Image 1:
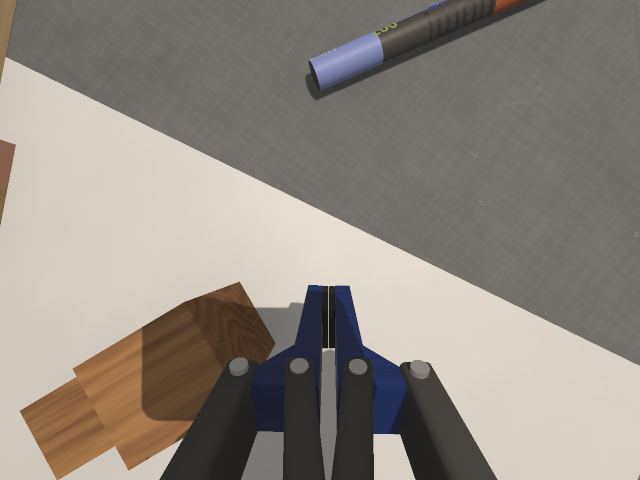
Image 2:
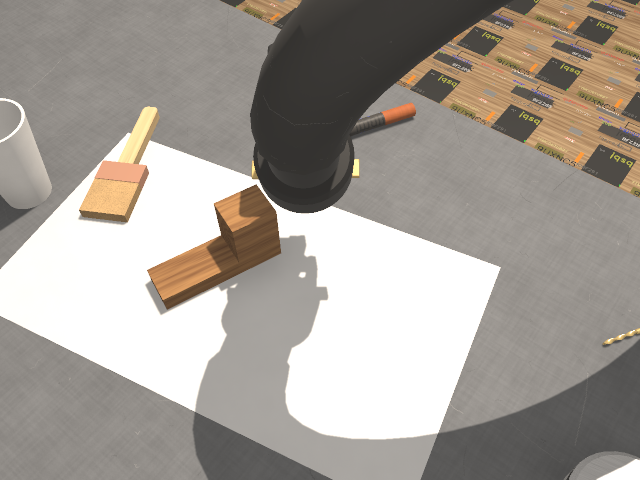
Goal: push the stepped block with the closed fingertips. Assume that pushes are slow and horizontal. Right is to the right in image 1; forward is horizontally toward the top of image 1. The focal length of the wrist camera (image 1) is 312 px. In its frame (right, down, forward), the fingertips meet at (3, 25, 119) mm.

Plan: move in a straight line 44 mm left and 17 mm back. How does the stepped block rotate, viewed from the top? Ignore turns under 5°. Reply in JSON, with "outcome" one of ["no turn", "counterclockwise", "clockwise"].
{"outcome": "no turn"}
